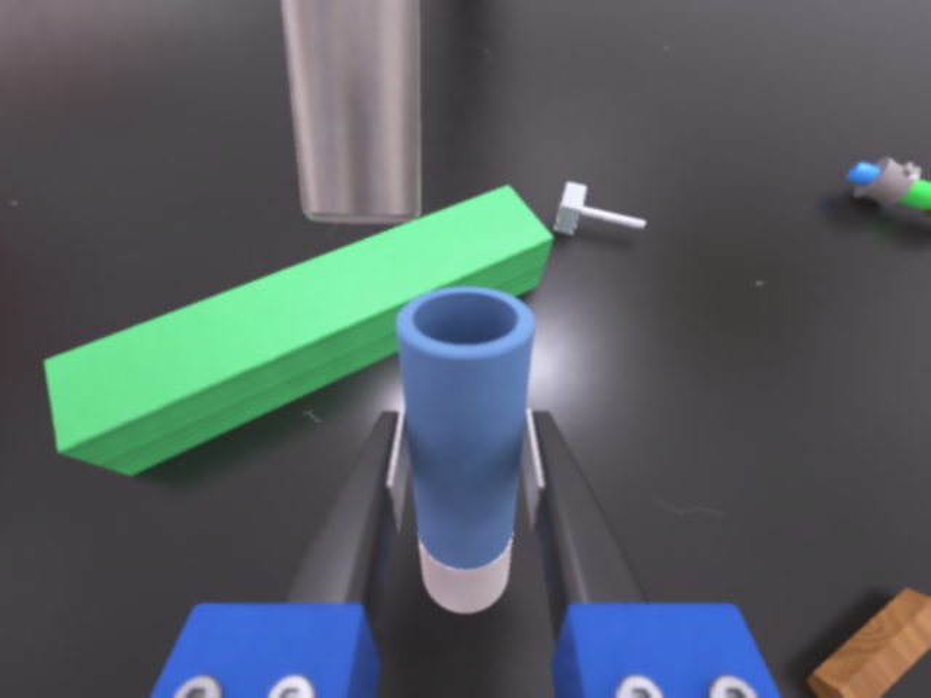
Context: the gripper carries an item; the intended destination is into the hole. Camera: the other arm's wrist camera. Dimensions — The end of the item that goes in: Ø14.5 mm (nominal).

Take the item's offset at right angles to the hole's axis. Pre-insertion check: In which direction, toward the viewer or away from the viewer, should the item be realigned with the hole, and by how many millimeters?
Toward the viewer, 2.7 mm
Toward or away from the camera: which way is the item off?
Away from the camera
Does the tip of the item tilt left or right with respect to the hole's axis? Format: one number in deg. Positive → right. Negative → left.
-3.3
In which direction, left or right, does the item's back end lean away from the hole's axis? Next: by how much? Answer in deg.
Right, 3.3°
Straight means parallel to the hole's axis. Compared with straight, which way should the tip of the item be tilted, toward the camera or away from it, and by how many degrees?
Away from the camera, 13.3°
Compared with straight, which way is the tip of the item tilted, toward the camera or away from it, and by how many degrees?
Toward the camera, 13.3°
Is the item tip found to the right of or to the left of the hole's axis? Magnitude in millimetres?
Left, 12.8 mm
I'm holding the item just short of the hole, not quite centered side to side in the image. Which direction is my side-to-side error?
Leftward.
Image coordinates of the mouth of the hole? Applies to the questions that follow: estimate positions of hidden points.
[465, 316]
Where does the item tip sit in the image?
[363, 219]
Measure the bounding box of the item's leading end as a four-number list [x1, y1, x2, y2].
[310, 215, 415, 223]
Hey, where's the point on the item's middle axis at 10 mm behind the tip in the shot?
[359, 132]
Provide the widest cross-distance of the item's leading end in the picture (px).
105 px
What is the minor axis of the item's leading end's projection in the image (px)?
7 px
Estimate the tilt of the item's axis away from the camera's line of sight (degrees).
86.0°
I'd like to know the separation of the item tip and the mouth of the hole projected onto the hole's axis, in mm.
13.7 mm
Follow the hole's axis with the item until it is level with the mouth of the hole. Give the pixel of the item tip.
[376, 312]
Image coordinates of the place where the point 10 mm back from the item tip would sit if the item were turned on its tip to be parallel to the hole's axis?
[352, 132]
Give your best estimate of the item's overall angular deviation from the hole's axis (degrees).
13.7°
